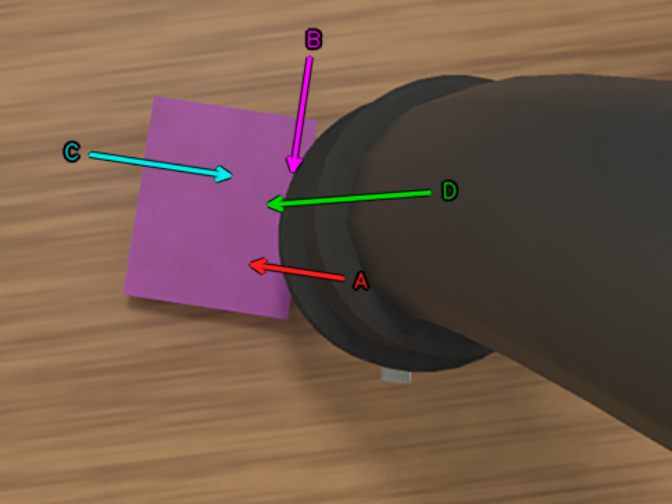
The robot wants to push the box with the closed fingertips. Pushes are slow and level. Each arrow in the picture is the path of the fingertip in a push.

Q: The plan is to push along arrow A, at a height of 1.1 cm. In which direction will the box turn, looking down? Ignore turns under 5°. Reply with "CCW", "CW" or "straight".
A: CW
